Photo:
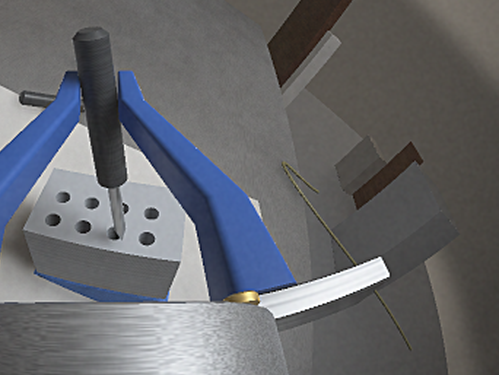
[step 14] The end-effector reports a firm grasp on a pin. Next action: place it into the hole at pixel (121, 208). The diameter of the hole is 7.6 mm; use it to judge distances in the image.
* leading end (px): (121, 239)
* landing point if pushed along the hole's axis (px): (121, 241)

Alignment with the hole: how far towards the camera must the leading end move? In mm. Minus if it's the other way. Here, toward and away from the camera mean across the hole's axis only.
-19.0

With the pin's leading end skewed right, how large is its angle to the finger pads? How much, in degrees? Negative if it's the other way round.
8
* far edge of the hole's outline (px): (121, 202)
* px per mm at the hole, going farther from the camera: 1.6
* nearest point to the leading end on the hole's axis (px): (121, 206)

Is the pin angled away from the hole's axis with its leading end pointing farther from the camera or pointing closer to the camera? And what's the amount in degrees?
closer, 8°

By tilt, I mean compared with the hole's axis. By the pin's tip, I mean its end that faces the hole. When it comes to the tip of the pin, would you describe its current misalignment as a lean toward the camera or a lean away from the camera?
Toward
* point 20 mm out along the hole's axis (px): (123, 181)
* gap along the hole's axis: 1.9 mm

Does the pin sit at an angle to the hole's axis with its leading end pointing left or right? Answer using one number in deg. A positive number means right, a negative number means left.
9
